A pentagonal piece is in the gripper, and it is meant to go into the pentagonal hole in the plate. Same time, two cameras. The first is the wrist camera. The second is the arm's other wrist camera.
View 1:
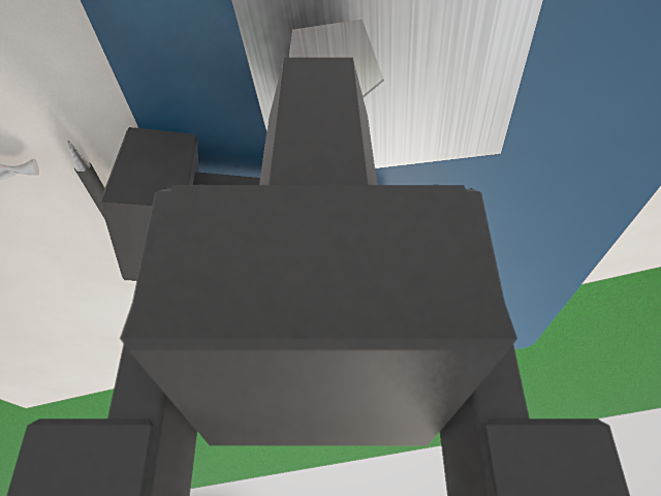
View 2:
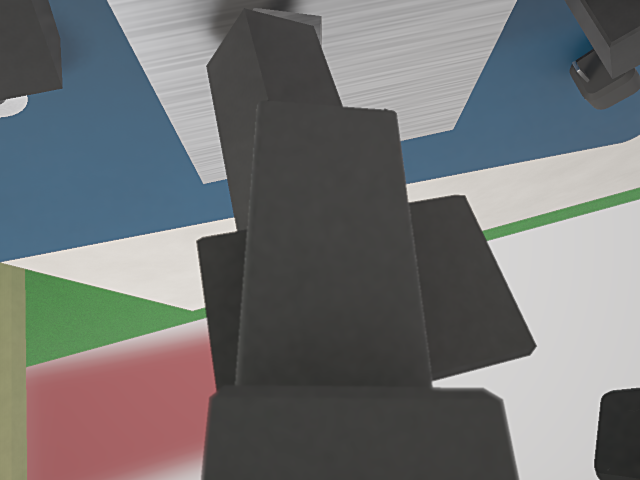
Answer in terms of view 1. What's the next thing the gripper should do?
Roll the pentagonal piece 7.4° counterclockwise, as seen from its back end. Shift the pentagonal piece 4.8 mm right and 5.4 mm toward the camera. Then push it straight in.
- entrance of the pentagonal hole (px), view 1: (332, 71)
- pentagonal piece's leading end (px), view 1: (318, 100)
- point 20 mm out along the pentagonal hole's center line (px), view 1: (335, 106)
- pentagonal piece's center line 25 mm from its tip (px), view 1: (318, 149)
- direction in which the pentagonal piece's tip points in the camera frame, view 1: [0.00, -0.77, 0.63]
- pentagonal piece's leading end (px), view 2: (264, 59)
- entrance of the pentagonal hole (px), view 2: (278, 54)
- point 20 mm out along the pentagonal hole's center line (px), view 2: (293, 103)
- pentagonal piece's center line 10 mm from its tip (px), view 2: (271, 84)
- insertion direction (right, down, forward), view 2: [-0.24, -0.90, 0.38]
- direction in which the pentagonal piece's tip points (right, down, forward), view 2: [-0.24, -0.89, 0.40]
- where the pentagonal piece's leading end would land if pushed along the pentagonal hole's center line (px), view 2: (260, 43)
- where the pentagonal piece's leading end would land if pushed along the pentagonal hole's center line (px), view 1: (318, 89)
